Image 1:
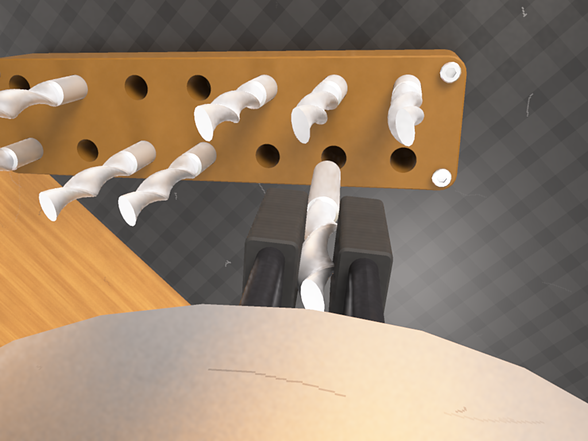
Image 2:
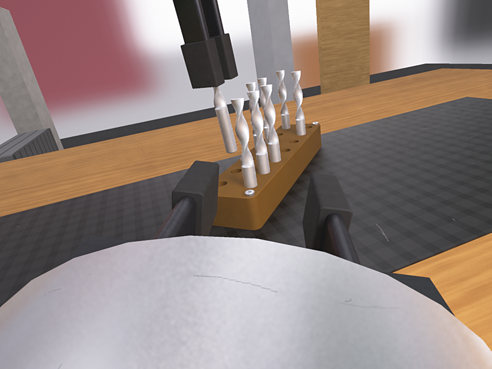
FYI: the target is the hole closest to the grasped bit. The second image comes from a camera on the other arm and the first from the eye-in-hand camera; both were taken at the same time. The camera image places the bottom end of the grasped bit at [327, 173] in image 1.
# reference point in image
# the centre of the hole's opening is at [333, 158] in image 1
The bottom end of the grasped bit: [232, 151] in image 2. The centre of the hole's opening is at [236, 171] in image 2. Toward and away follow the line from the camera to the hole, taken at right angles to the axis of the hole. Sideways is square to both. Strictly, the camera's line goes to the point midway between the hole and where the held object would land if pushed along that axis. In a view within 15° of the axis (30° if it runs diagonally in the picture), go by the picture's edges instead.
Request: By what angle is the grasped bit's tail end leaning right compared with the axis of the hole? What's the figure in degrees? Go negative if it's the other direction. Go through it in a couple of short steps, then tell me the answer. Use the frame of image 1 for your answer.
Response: Leading end at [327, 173]
50 mm back along its center line: [320, 229]
If it were straight, that would be at [300, 227]
The difference has a component of 19.3 px right
At about 3.74 px/mm, that's 19.3 / 3.74 = 5.2 mm
Its tail end leans asin(5.2 / 50) = 6° that way, so its leading end points left
Final answer: +6
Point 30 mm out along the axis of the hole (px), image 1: [321, 182]
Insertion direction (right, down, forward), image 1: [0.20, -0.37, 0.91]
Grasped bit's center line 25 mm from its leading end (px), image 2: [224, 123]
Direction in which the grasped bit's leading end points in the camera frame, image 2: [0.21, 0.86, 0.48]
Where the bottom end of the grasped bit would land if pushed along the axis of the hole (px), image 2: [235, 170]
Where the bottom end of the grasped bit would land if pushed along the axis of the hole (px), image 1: [333, 159]
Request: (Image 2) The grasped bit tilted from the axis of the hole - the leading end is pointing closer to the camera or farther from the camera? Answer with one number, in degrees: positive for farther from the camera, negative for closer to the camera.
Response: +5
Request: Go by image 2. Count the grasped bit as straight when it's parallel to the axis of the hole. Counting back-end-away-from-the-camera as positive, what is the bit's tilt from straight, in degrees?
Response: -5 degrees
